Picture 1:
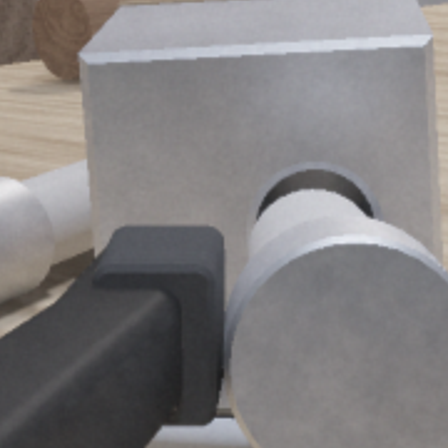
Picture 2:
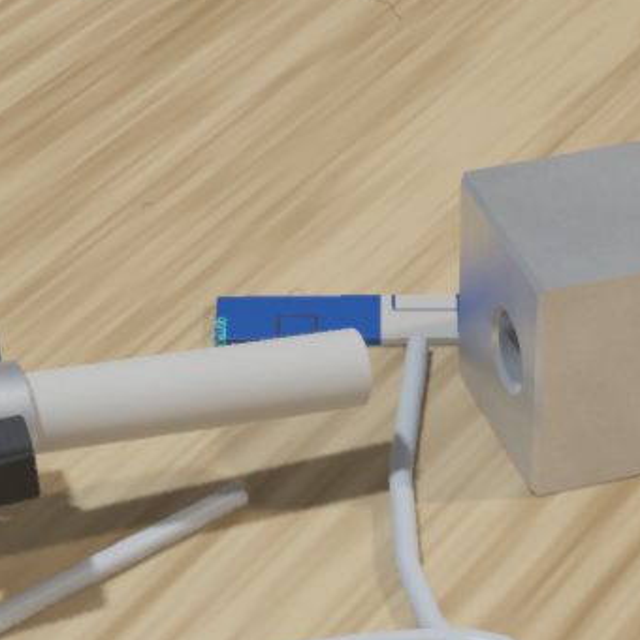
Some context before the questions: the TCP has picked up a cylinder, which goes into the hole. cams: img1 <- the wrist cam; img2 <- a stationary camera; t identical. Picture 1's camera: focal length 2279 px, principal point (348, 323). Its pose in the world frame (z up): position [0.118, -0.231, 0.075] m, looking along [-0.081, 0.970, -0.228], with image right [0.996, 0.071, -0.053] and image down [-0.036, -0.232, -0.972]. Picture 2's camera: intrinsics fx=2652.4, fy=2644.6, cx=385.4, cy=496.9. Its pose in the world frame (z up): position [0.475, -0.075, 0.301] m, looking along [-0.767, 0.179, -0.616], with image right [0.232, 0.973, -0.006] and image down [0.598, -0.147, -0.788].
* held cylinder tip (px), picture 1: (313, 255)
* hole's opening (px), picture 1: (315, 230)
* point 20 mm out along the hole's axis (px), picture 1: (315, 263)
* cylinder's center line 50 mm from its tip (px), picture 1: (335, 315)
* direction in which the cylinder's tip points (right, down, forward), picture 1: [-0.05, -0.13, 0.99]
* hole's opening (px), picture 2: (506, 350)
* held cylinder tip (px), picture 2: (357, 367)
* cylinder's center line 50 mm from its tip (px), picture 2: (88, 405)
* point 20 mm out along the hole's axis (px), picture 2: (403, 371)
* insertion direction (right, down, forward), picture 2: [0.95, -0.20, 0.24]
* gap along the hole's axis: 29 mm
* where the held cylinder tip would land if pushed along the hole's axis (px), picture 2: (506, 338)
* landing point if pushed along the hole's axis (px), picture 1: (313, 208)
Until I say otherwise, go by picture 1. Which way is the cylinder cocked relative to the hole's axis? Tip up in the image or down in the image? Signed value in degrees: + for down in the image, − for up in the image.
5
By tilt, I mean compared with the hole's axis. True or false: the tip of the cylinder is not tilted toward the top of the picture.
True
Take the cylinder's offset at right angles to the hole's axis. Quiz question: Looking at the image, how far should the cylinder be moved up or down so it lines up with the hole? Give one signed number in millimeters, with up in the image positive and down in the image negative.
-3 mm
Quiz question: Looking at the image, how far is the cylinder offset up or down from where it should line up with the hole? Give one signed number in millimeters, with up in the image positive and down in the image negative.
+3 mm
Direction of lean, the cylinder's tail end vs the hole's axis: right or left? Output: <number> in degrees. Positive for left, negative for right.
-2
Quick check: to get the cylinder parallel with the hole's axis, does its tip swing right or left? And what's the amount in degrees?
right, 2°
